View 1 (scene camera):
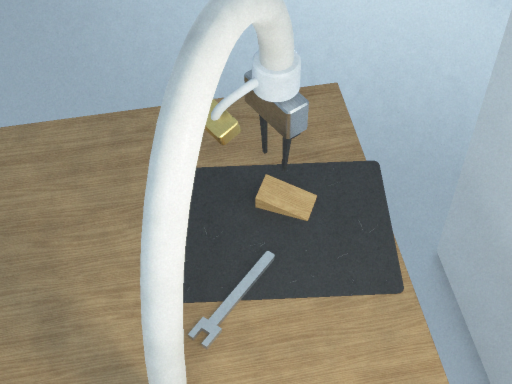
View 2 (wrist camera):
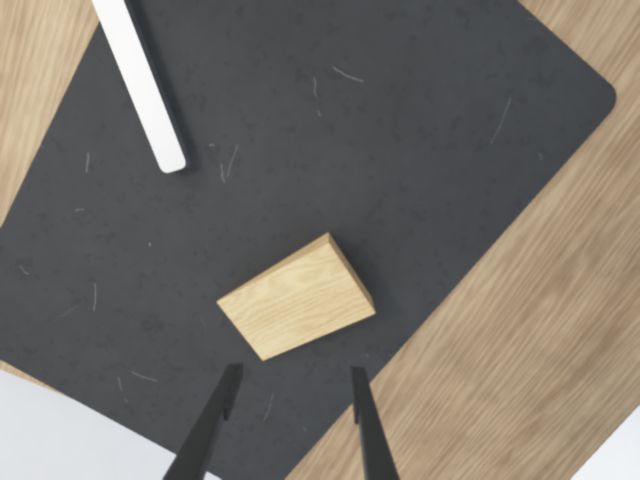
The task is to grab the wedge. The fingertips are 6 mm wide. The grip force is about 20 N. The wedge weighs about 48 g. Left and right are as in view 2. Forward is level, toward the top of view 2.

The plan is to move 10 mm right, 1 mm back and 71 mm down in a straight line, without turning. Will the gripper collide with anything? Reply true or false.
false
